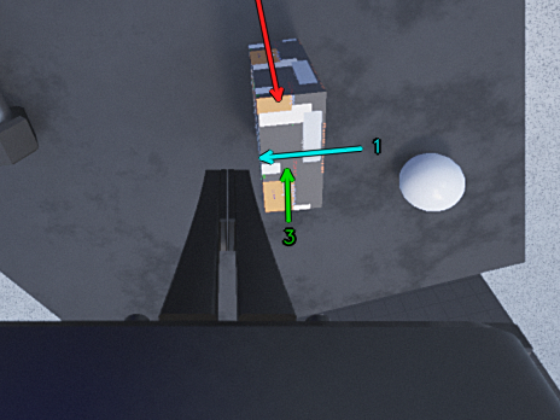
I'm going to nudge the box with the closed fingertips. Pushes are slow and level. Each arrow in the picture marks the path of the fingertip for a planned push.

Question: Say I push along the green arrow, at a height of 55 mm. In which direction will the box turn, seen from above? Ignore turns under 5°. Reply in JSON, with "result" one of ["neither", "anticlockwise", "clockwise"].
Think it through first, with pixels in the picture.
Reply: The push goes from (288, 220) to (287, 170).
In the picture, it goes mostly up.
The center of mass is at (282, 120). Projected to the push's height, it's at (285, 130).
The push's line passes through the center of mass.
Pushing up, through the center of mass, slides it with almost no turn.
Answer: {"result": "neither"}
